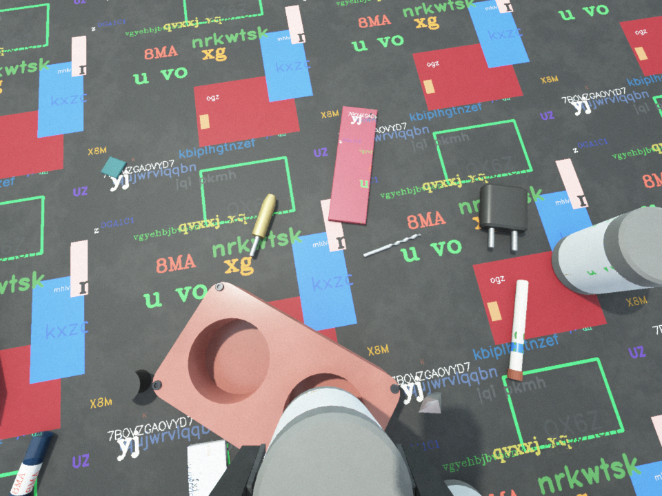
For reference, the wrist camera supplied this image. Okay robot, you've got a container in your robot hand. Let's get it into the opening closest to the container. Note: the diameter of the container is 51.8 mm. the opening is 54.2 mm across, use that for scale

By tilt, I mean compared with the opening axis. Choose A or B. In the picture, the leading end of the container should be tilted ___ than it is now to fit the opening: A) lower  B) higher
B
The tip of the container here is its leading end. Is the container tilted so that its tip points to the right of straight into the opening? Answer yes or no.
no
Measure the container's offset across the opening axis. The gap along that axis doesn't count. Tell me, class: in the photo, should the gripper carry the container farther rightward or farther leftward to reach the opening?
It should carry it farther leftward.
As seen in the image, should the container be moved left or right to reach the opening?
Left
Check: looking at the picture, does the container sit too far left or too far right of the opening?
Too far right
